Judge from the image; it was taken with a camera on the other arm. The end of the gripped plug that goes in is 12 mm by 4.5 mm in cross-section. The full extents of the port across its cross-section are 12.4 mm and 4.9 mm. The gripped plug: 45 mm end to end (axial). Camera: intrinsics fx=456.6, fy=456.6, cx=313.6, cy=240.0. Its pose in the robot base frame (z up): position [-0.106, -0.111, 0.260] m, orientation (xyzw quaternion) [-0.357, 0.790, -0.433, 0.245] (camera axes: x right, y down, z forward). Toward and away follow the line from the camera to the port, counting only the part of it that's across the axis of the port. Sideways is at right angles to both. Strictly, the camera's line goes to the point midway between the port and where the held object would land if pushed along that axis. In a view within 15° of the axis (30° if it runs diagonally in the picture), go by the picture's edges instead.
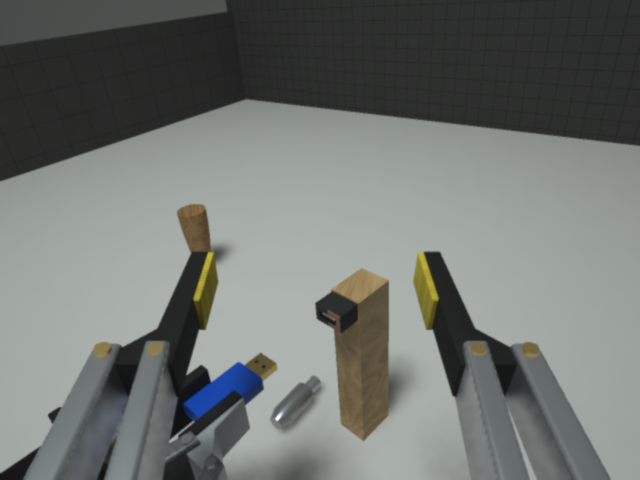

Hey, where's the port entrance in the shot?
(327, 318)
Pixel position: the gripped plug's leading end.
(269, 360)
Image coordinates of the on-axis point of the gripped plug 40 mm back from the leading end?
(204, 412)
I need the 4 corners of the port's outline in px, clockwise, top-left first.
(319, 310), (335, 319), (336, 326), (319, 317)
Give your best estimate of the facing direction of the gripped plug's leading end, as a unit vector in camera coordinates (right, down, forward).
[0.66, -0.42, 0.62]
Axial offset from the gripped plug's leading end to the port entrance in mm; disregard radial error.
43 mm
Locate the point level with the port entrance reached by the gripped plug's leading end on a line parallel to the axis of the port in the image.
(326, 317)
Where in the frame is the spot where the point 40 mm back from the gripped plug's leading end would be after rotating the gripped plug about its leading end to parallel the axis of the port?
(202, 410)
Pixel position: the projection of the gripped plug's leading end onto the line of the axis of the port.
(270, 361)
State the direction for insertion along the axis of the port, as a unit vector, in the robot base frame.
[0.12, -0.99, 0.00]
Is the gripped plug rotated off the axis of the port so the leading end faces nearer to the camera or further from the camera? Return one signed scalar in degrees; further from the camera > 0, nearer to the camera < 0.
2
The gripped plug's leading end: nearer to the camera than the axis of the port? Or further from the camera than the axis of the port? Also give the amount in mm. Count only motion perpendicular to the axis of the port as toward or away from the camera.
further, 1 mm
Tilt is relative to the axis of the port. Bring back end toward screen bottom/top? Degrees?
Toward screen top, 2°
